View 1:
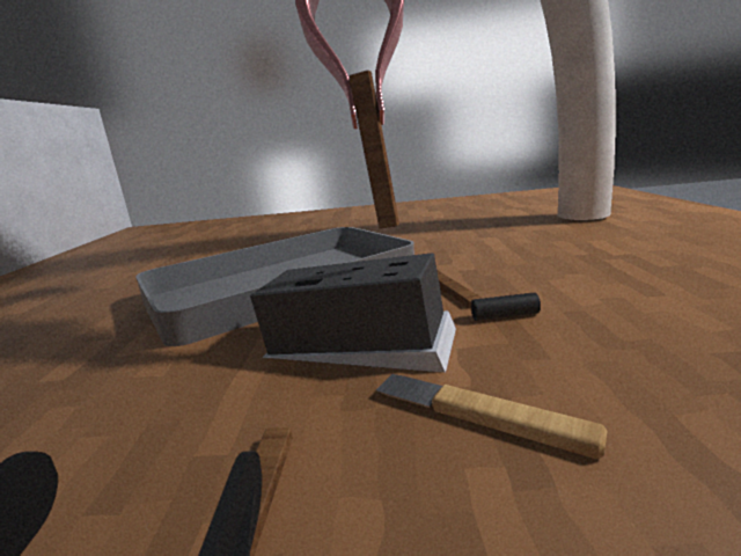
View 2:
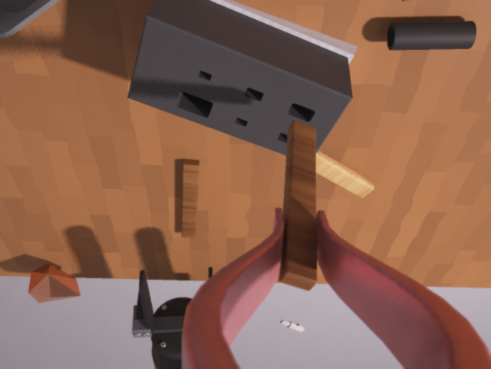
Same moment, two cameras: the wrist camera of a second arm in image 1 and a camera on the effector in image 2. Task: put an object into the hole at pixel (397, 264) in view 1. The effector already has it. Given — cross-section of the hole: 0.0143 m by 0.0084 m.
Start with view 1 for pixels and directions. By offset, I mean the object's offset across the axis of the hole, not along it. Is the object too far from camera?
Yes

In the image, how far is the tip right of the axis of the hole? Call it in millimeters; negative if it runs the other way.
-0.6

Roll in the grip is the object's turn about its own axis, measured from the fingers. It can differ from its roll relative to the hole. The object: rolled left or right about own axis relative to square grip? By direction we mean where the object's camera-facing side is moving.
left
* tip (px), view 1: [389, 226]
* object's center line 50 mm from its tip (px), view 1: [374, 149]
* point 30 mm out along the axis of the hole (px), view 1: [389, 220]
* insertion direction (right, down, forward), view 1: [0.20, 0.94, 0.29]
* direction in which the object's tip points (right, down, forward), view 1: [0.20, 0.94, 0.29]
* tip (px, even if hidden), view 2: [301, 128]
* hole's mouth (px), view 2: [301, 112]
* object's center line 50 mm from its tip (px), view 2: [299, 196]
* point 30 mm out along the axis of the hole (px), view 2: [300, 146]
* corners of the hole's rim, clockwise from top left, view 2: [292, 102], [316, 111], [309, 122], [286, 113]
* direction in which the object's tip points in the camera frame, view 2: [0.10, -0.69, 0.72]
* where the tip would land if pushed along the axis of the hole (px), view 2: [302, 101]
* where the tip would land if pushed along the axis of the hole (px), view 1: [396, 261]

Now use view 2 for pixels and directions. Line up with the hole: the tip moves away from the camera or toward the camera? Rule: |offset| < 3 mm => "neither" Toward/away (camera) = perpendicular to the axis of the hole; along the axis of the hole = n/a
away

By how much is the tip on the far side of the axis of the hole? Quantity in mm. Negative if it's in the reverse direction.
-7.3
